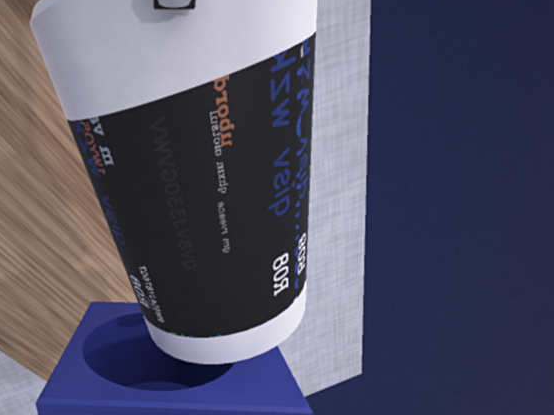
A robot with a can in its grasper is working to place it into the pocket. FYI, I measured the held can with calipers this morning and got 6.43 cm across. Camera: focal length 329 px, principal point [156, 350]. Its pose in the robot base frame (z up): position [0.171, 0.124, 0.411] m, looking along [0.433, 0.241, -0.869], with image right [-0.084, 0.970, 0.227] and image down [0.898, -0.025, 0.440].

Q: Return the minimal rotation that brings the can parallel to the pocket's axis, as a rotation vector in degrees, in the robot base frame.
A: [-1, -8, -19]
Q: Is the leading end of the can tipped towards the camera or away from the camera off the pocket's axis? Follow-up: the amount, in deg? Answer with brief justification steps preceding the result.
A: If it were straight, the can would be seen about 66° from end-on
It's seen about 52° from end-on
Its back end leans 66 - 52 = 14° towards the camera, so its leading end points away from the camera
Final answer: Away, 14°
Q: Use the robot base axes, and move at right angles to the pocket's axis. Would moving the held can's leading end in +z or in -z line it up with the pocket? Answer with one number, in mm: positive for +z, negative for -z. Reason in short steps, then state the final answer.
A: Move right ≈ -25.8 mm, along [-0.06, 0.94, 0.34]
Move away from the camera ≈ -6.6 mm, along [-0.11, 0.33, -0.94]
z: -25.8 × 0.34 + -6.6 × -0.94 = -2.6 mm
Final answer: -2.6
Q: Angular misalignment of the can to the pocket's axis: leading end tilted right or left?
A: Right
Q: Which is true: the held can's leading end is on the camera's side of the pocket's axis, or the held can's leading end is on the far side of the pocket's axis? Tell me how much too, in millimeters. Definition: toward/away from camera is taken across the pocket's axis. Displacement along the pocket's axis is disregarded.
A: Far side, 6.6 mm
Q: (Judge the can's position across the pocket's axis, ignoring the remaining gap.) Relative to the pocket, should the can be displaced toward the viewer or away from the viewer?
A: Toward the viewer
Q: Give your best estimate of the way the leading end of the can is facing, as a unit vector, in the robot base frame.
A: [0.89, 0.41, -0.21]
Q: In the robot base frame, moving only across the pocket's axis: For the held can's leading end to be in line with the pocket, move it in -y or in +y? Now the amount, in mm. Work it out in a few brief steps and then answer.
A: Move right ≈ -25.8 mm, along [-0.06, 0.94, 0.34]
Move away from the camera ≈ -6.6 mm, along [-0.11, 0.33, -0.94]
y: -25.8 × 0.94 + -6.6 × 0.33 = -26.4 mm
Final answer: -y, 26.4 mm
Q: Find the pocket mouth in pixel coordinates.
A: [159, 343]
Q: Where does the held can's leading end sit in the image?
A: [222, 310]
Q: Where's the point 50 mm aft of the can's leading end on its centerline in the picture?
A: [200, 191]
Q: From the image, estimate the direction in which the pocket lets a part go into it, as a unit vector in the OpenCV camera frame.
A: [-0.01, 0.85, 0.52]
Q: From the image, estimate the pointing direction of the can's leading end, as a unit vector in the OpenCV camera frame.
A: [0.27, 0.69, 0.67]
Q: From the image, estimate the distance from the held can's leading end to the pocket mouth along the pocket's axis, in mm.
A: 14.1 mm
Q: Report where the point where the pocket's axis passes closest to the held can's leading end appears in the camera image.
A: [160, 313]
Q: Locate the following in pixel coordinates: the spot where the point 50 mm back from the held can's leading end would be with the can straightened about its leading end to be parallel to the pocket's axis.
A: [238, 178]
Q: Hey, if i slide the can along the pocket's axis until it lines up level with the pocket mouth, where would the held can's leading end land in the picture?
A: [218, 339]
